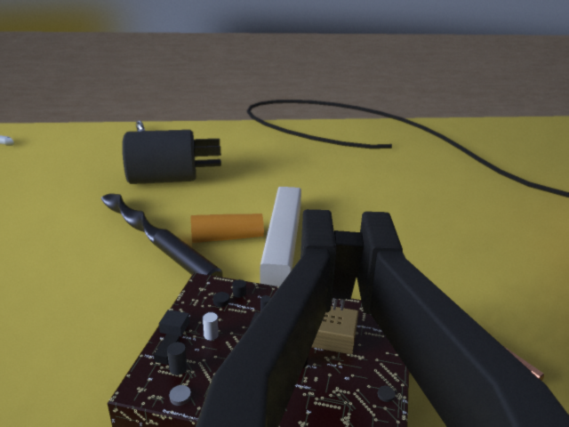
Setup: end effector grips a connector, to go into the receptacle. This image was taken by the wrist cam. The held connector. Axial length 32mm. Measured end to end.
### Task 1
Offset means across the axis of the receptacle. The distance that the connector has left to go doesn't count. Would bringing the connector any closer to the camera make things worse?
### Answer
Yes
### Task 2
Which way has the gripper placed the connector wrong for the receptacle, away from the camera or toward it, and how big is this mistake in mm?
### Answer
Toward the camera, 3 mm.
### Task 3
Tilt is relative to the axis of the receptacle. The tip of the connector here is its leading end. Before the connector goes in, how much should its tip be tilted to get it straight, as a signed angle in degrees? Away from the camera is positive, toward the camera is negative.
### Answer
-10°
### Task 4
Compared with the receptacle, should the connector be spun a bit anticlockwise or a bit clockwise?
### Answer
clockwise
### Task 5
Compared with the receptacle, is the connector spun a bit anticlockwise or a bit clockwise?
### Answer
anticlockwise
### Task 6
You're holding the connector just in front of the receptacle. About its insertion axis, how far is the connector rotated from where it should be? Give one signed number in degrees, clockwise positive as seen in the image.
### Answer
-12°
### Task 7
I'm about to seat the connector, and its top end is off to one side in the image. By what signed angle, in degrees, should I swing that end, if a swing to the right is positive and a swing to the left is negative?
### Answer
-5°
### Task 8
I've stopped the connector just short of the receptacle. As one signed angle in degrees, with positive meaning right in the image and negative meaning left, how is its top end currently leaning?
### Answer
5°
